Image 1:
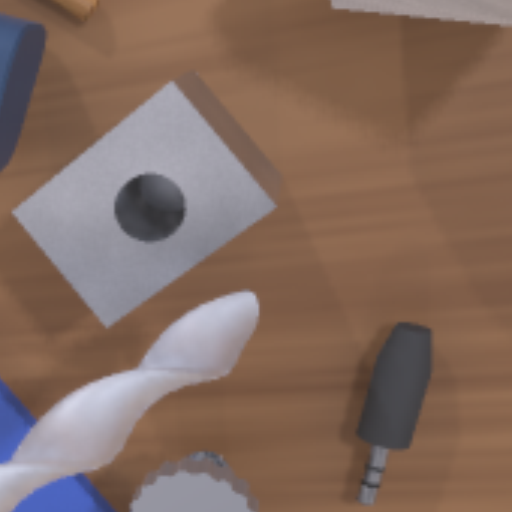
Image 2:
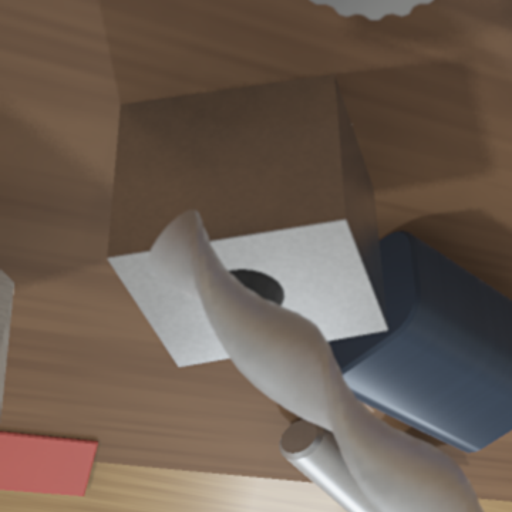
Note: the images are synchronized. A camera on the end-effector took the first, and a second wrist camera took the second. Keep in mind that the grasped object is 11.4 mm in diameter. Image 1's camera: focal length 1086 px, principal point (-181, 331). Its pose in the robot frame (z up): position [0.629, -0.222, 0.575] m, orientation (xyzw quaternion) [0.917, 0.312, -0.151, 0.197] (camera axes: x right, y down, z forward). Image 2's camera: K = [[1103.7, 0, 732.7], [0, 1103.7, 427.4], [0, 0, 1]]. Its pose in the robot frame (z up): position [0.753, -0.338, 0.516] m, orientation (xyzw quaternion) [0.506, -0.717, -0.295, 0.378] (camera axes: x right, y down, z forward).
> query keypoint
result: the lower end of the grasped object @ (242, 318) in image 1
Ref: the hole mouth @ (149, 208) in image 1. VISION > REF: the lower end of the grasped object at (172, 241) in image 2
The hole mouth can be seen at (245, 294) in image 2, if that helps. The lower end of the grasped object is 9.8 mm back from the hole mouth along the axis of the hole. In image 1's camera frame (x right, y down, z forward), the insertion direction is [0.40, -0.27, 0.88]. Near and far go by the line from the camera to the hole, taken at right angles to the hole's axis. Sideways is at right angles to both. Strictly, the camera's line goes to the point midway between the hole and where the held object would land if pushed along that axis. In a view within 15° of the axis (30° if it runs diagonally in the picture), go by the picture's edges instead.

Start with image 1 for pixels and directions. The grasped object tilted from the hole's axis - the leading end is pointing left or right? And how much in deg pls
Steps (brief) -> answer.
Leading end at (242, 318)
50 mm back along its center line: (32, 469)
If it were straight, that would be at (218, 423)
The difference has a component of 188.8 px left
At about 7.86 px/mm, that's 188.8 / 7.86 = 24.0 mm
Its rear end leans asin(24.0 / 50) = 29° that way, so its leading end points right
=> right, 29 degrees

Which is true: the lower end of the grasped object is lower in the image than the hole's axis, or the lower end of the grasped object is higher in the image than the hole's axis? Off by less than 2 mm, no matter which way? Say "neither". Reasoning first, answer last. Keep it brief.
Leading end at (242, 318), hole at (149, 208)
Gap along the axis ≈ 9.8 mm
Pushed straight in, it lands at (245, 303)
Its miss has a component of 87.0 px toward the bottom of the picture
Scale that way ≈ 5.73 px/mm
Offset = 87.0 / 5.73 = 15.2 mm
=> lower

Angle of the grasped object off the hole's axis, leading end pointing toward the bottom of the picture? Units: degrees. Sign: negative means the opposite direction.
-16
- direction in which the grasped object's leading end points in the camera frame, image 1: [0.77, -0.43, 0.47]
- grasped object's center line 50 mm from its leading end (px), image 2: (402, 472)
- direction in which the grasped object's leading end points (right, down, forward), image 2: [-0.72, -0.64, 0.26]
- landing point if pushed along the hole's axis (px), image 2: (174, 193)

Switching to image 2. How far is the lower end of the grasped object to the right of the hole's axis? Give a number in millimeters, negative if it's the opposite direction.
-10.0
